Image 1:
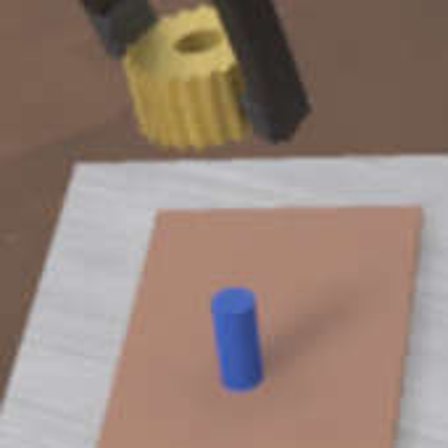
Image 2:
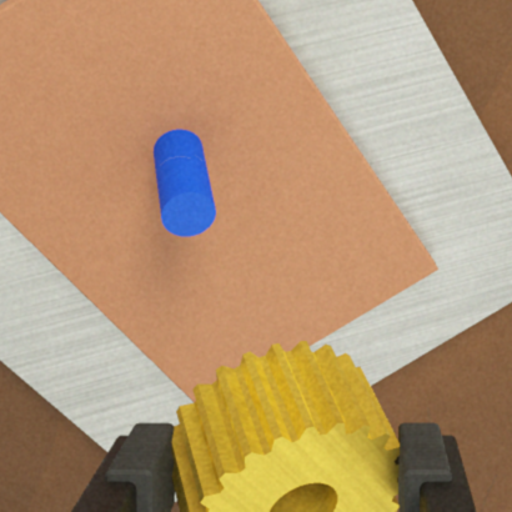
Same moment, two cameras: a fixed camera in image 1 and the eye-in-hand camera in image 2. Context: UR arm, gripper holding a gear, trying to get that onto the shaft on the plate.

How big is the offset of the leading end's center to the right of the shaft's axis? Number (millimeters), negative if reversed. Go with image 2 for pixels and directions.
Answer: 7.4

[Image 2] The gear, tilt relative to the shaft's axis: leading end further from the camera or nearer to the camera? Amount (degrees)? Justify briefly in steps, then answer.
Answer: If it were straight, the gear would be seen about 49° from end-on
It's seen about 51° from end-on
Its tail end leans 51 - 49 = 2° further from the camera, so its leading end points nearer to the camera
Answer: nearer, 2°

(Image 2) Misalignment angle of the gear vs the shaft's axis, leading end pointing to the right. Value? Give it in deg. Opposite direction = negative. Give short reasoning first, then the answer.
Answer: Leading end at (270, 423)
10 mm back along its center line: (288, 470)
If it were straight, that would be at (281, 471)
The difference has a component of 7.1 px to the right
At about 6.29 px/mm, that's 7.1 / 6.29 = 1.1 mm
Its tail end leans asin(1.1 / 10) = 6° that way, so its leading end points to the left
Answer: -6

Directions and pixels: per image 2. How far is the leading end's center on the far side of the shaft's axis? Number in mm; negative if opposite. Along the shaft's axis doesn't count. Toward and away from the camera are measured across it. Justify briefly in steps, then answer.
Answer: Image 2: leading end at (270, 423), shaft at (188, 214)
Image 1: leading end at (213, 109), shaft at (232, 300)
Let g be the gap along the axis, d the offset away from image 2's camera, and s the offset to the right in image 2
s ≈ 7.4 mm
In image 2 it looks 37.1 mm out along the axis: 0.6 g + 0.8 d - 0.02 s = 37.1
In image 1 it looks 1.3 mm across the axis (right is positive): 0.58 d - 0.81 s = 1.3
Solving: g = 45.3 mm, d = 12.6 mm
Answer: 12.6
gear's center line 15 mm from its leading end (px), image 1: (200, 51)
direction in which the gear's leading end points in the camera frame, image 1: [0.23, 0.73, 0.64]
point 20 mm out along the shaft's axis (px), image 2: (199, 279)
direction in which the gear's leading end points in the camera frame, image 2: [-0.35, -0.45, 0.82]
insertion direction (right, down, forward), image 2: [-0.24, -0.46, 0.85]
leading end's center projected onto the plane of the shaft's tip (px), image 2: (233, 254)
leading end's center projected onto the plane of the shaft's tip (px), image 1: (233, 265)
